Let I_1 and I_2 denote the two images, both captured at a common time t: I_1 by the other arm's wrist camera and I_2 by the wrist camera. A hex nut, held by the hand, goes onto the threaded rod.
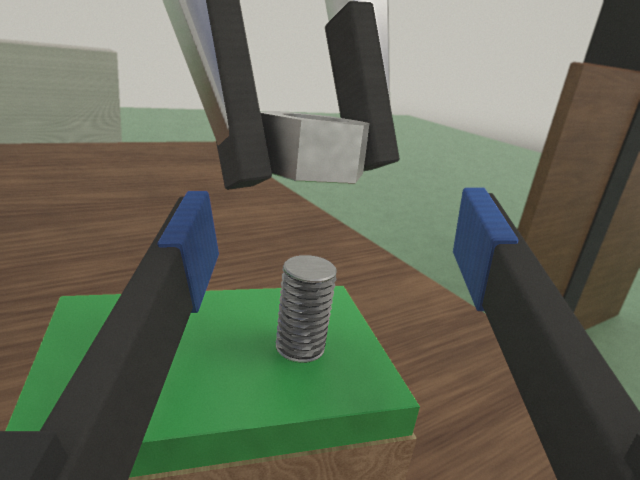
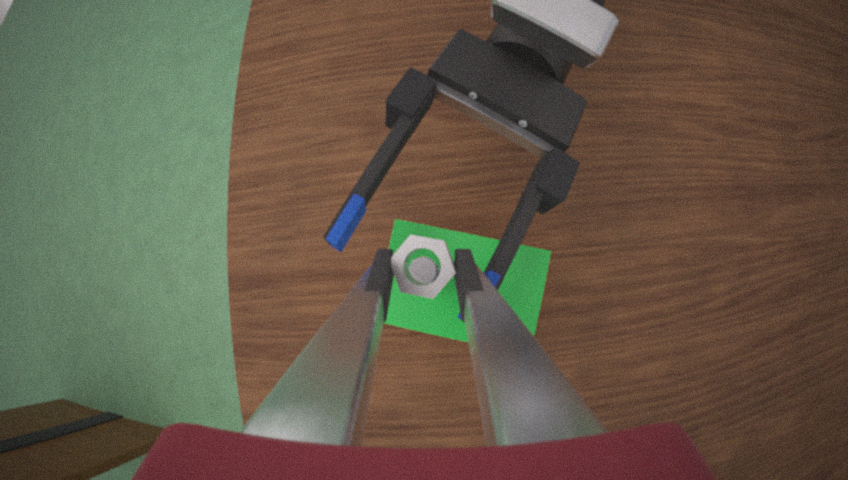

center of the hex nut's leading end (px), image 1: (310, 172)
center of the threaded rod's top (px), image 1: (310, 266)
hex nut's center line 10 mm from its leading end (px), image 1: (314, 132)
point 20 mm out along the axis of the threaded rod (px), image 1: (318, 201)
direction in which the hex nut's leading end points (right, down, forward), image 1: [-0.11, 0.94, 0.31]
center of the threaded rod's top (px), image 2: (422, 270)
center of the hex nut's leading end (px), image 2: (425, 265)
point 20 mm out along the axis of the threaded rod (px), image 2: (418, 269)
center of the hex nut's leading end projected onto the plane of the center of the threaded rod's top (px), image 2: (430, 268)
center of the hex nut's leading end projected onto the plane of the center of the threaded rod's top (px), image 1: (298, 270)
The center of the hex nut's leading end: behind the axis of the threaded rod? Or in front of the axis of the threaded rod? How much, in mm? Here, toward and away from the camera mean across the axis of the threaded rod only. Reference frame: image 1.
3.2 mm in front
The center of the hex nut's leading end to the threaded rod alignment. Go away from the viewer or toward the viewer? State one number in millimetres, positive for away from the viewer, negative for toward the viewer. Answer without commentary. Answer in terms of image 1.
3.2
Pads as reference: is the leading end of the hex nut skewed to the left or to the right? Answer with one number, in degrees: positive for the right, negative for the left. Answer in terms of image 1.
-8
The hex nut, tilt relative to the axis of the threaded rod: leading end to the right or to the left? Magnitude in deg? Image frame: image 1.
1° right
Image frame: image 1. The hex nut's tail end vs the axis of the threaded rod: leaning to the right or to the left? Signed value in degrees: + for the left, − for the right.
1
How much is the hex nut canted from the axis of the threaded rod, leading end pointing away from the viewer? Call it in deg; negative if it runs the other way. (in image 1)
-5
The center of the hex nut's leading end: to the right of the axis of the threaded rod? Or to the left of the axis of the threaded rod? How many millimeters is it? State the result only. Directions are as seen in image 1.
3.2 mm left
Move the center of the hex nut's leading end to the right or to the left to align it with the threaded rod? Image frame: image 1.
right
